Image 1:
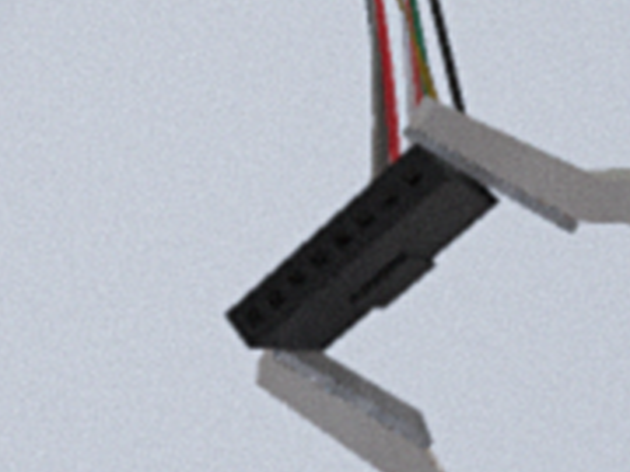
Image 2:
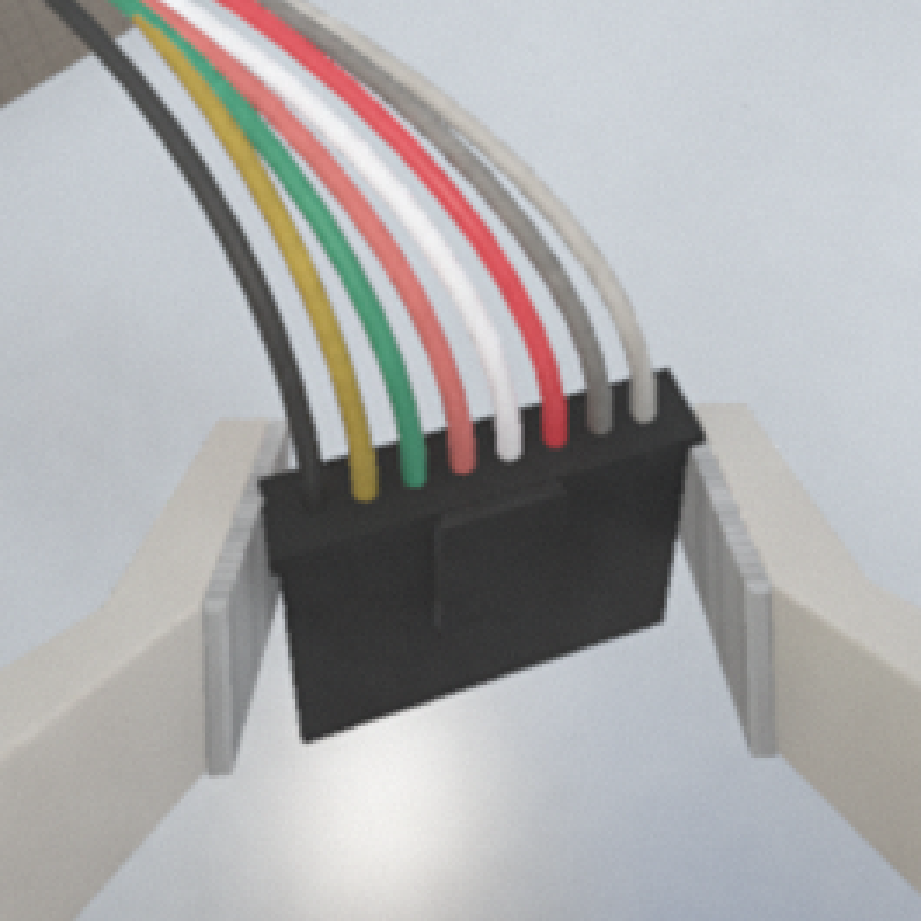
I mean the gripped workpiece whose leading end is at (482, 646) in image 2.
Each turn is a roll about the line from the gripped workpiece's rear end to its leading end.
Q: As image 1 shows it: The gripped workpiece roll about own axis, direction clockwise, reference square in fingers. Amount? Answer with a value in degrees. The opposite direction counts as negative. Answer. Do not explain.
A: 16
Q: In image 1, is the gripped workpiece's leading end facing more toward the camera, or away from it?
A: Toward
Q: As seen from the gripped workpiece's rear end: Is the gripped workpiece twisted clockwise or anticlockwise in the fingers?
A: Anticlockwise
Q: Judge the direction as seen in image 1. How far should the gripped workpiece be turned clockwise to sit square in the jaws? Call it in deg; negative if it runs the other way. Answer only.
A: -16
